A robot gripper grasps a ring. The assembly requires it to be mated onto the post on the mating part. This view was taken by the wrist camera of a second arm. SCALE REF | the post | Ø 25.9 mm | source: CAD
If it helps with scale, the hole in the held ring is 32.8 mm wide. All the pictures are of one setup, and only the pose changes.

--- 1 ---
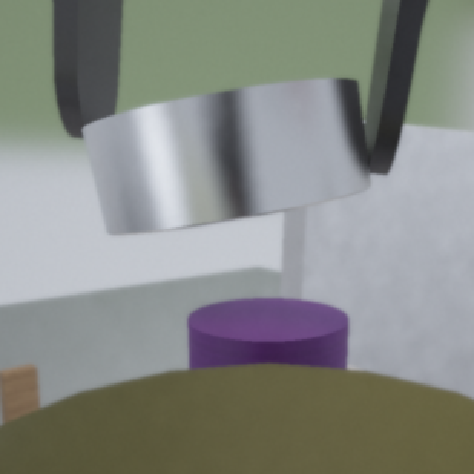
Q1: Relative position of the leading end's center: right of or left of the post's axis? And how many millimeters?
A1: Left, 4 mm
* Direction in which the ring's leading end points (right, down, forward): [0.17, 0.95, 0.25]

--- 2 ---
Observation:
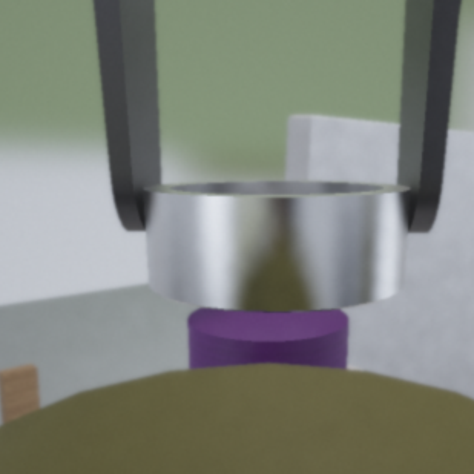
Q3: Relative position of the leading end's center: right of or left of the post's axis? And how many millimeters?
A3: Right, 1 mm
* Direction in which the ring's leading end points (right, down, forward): [0.00, 0.96, 0.28]

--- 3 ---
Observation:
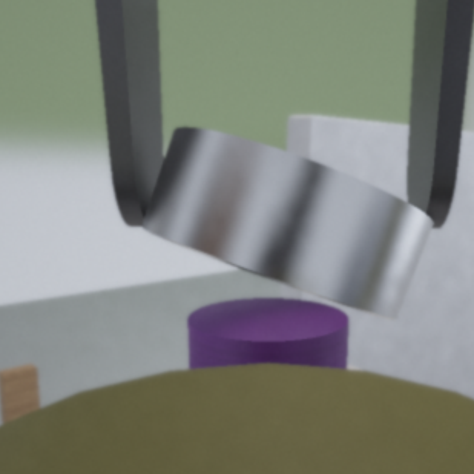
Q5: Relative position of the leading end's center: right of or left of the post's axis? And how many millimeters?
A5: 0 mm
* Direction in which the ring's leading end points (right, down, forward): [-0.34, 0.94, 0.10]

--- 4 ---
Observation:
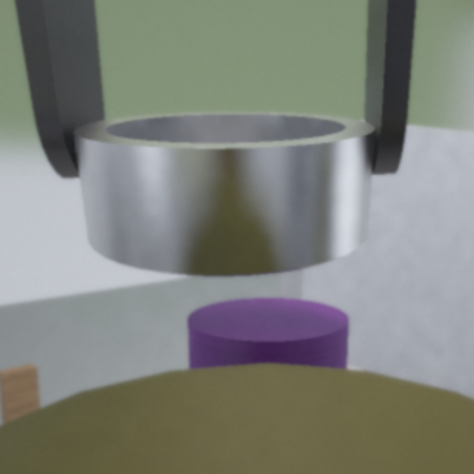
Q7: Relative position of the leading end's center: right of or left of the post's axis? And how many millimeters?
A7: Left, 6 mm
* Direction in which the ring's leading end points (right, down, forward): [0.00, 0.91, 0.41]

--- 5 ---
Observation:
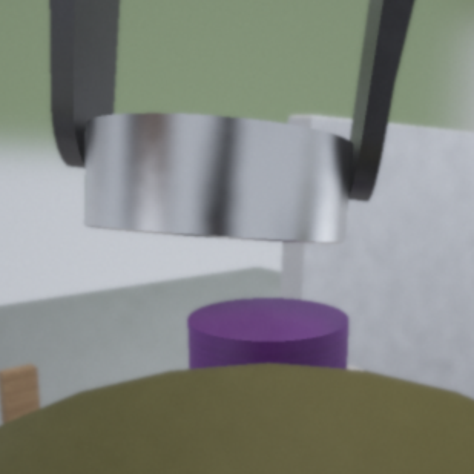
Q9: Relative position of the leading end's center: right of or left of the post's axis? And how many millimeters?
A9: Left, 8 mm
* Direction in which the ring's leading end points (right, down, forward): [-0.07, 0.98, 0.16]

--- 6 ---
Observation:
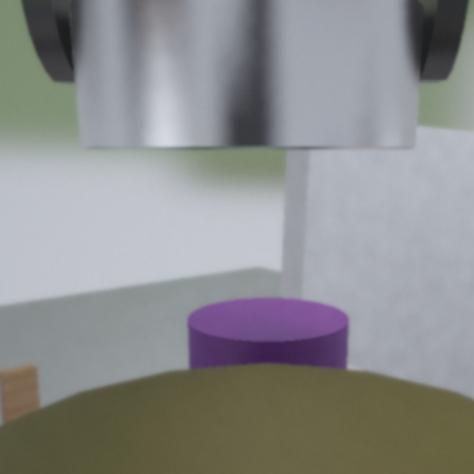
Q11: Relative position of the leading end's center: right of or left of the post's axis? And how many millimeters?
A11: Left, 3 mm
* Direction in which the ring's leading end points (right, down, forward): [0.00, 0.96, 0.27]

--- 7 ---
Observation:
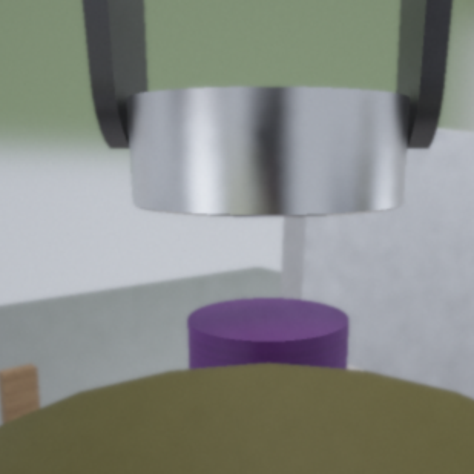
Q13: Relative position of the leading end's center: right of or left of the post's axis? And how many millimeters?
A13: 0 mm
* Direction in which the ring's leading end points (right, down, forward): [0.00, 0.96, 0.27]

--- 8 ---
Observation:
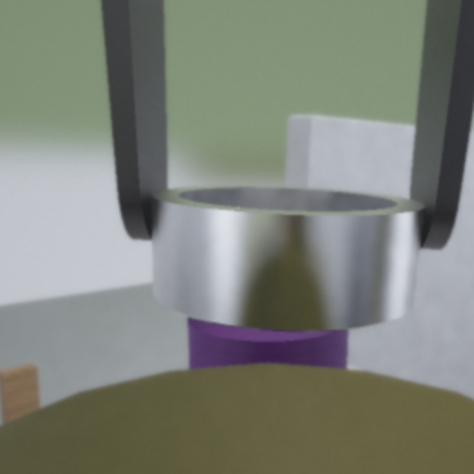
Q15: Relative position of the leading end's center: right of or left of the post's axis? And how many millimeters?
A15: Right, 2 mm
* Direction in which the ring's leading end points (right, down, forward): [-0.04, 0.95, 0.30]
